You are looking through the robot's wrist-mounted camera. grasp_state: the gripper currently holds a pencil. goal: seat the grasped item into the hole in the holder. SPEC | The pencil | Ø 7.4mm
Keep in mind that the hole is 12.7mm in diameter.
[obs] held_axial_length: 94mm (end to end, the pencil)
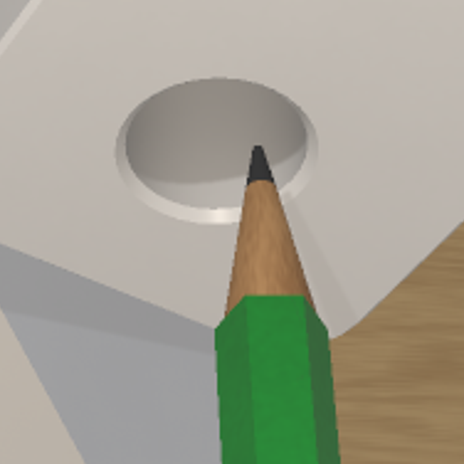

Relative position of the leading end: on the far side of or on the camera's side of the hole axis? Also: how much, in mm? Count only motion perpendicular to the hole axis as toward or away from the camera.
camera's side, 1.7 mm

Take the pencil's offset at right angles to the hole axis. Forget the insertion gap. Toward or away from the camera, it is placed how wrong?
Too much toward the camera

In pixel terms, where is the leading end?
(257, 149)

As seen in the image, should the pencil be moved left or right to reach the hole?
Left

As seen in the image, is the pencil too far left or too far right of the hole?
Too far right

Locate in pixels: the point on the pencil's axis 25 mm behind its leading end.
(278, 424)

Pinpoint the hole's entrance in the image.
(217, 153)

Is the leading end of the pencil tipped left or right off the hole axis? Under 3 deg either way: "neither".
neither

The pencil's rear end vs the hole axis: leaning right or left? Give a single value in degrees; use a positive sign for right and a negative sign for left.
1

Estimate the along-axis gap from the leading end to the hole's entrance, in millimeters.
1.4 mm

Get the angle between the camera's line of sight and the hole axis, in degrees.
46 deg

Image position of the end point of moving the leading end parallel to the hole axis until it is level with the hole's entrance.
(257, 134)

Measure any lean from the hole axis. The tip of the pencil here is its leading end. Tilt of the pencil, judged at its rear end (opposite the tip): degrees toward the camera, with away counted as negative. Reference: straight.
3°

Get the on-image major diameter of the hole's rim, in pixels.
183 px

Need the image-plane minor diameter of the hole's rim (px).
130 px

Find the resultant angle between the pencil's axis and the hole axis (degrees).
3 deg
